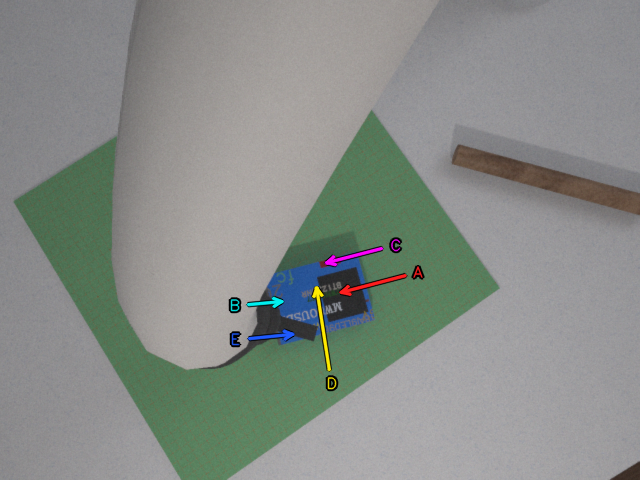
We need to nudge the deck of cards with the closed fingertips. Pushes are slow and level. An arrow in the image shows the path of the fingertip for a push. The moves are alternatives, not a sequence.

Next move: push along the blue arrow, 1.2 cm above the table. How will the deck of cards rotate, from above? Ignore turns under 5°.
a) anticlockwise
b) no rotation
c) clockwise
a

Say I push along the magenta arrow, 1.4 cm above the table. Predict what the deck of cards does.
It slides, and turns counterclockwise by about 25° (seen from above).
